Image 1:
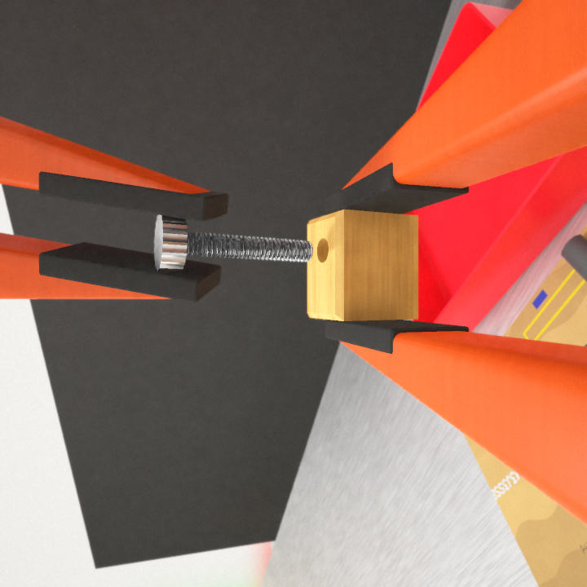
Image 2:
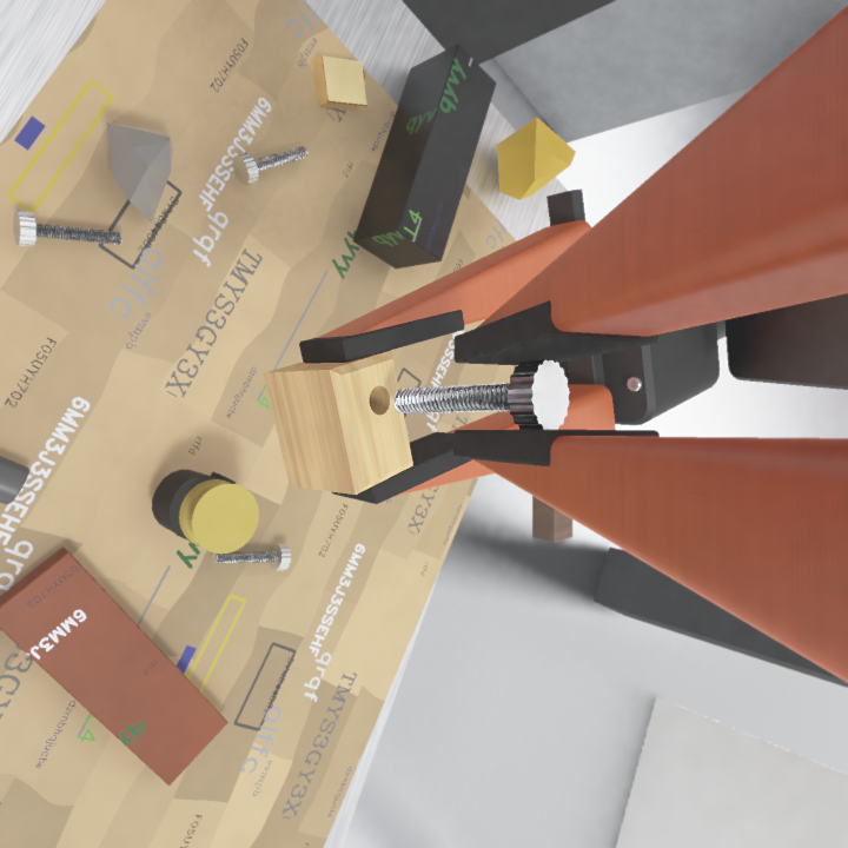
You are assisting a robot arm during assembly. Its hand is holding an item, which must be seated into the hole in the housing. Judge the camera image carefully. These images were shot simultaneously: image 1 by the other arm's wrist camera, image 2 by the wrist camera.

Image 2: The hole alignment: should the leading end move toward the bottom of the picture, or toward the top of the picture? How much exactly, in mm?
Up, 0.2 mm

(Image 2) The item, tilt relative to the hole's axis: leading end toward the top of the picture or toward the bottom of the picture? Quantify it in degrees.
Down, 1 deg

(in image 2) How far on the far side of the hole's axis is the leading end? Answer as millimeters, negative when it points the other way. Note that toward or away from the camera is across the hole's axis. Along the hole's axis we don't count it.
1.8
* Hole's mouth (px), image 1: (322, 250)
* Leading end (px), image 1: (308, 251)
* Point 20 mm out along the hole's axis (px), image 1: (256, 247)
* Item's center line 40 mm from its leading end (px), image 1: (160, 241)
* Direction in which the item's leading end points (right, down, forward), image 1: [0.91, 0.02, 0.41]
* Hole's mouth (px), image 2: (379, 400)
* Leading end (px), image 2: (401, 401)
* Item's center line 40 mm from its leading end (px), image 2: (549, 395)
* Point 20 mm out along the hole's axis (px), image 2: (444, 399)
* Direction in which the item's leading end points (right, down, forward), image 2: [-0.75, 0.00, 0.66]
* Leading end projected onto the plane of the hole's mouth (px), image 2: (385, 401)
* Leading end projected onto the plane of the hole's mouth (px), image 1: (325, 252)
